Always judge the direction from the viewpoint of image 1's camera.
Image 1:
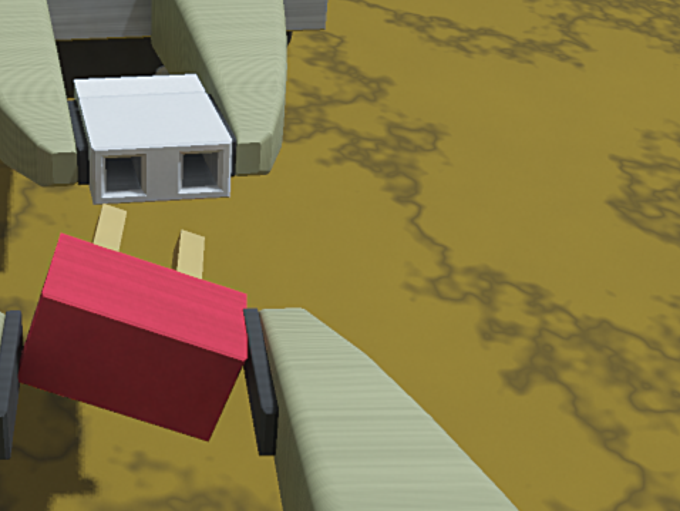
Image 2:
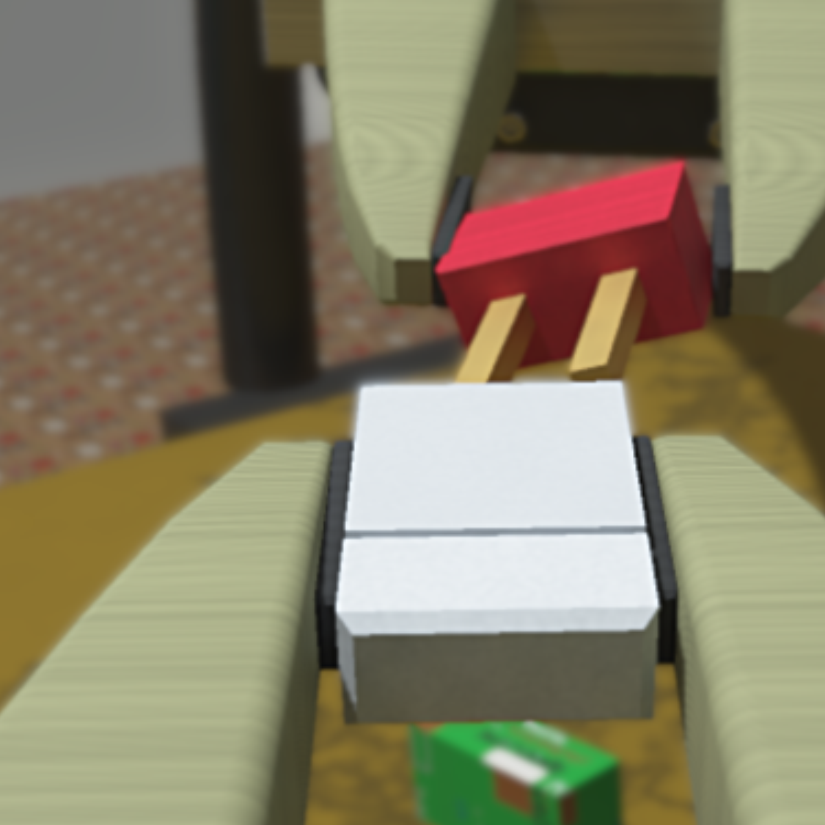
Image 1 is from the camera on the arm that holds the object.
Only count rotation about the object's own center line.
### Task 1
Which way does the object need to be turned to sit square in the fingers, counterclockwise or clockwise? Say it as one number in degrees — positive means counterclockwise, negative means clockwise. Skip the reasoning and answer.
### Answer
+18.4

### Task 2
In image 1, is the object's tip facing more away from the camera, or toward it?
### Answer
Away

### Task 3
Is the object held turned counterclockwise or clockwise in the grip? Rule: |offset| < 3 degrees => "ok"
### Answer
Clockwise
